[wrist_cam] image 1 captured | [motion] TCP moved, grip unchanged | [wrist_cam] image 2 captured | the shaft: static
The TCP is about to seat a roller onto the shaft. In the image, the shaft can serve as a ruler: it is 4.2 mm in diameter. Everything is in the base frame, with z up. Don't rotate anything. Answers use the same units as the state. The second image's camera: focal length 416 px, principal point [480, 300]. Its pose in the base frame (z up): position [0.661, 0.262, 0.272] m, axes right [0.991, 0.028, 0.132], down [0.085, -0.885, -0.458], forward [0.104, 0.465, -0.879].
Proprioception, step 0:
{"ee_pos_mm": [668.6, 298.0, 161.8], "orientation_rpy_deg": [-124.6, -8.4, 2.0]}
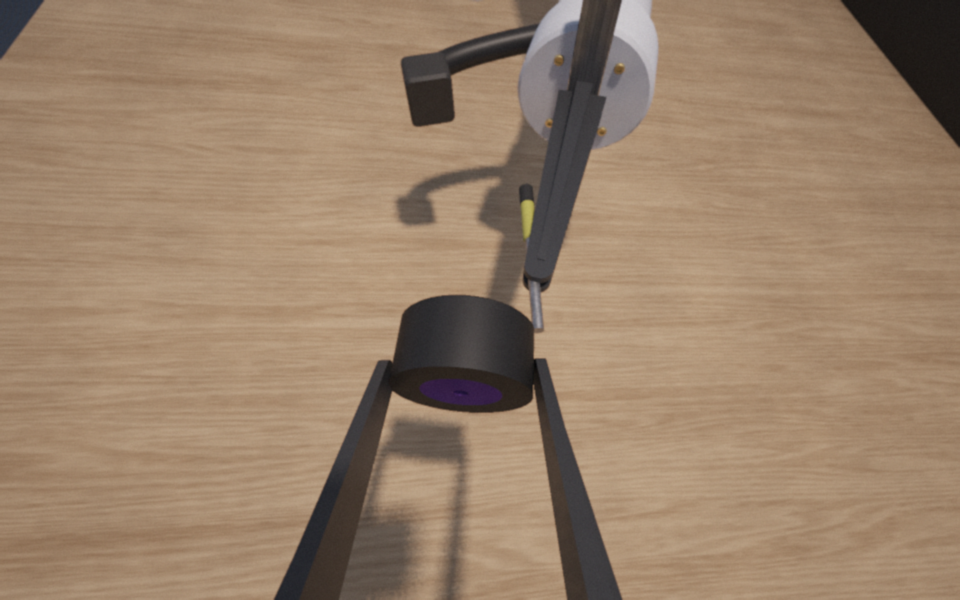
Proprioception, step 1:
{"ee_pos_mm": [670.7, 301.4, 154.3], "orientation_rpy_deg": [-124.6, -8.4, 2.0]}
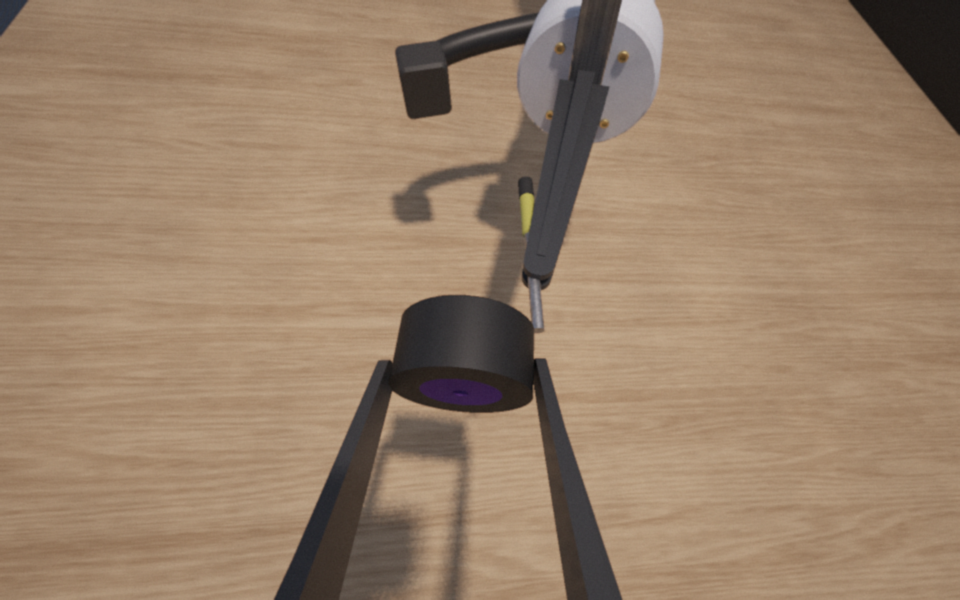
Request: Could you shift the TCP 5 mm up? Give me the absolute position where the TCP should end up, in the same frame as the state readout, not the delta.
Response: [670.7, 301.4, 159.3]

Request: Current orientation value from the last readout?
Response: [-124.6, -8.4, 2.0]

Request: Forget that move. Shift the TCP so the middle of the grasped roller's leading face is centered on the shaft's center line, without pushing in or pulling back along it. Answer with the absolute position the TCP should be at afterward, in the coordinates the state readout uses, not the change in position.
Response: [694.1, 301.9, 150.9]

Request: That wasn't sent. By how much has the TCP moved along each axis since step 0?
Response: [2.1, 3.4, -7.5]
